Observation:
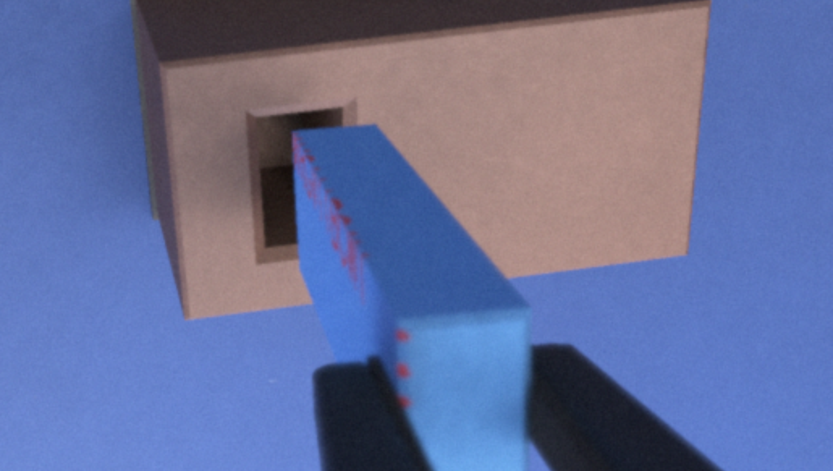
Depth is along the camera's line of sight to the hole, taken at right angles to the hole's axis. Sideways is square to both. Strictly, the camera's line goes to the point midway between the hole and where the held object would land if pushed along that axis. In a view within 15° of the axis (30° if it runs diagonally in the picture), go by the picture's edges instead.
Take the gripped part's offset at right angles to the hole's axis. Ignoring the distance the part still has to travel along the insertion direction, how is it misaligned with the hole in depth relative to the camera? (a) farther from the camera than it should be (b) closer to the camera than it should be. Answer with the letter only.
b
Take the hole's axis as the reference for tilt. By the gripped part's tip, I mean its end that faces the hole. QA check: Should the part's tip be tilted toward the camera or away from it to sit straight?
The tip should be tilted 7° toward the camera.
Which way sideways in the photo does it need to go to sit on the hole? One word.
left
